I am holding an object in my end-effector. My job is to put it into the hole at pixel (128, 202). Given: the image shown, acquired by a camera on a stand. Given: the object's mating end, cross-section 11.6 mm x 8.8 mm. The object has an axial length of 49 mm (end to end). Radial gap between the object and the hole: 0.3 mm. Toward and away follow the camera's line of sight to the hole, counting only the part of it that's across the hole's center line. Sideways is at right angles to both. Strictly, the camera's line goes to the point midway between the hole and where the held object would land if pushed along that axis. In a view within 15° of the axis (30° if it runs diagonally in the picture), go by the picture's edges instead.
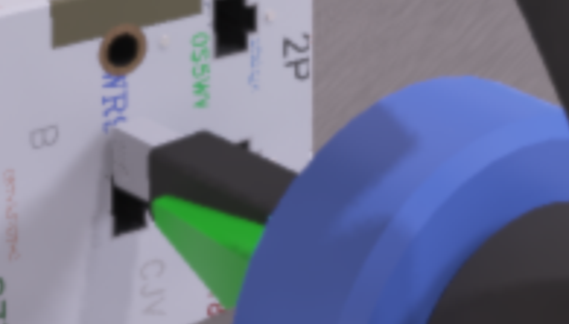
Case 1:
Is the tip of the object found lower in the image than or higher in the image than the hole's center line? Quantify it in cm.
higher, 0.78 cm

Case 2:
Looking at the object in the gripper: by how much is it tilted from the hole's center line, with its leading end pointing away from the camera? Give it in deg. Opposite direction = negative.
-5

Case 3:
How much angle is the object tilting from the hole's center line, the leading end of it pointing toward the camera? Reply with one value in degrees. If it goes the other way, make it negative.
5

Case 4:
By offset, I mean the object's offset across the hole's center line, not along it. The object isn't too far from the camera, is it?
No, it isn't.

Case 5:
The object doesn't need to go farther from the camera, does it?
Yes, it does.
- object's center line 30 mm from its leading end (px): x=231, y=201
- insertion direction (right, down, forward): [-0.63, -0.29, 0.72]

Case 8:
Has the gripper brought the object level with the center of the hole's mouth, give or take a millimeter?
yes
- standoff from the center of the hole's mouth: 0.08 cm
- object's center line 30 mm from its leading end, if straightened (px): x=212, y=208
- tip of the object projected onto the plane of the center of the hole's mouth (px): x=125, y=148
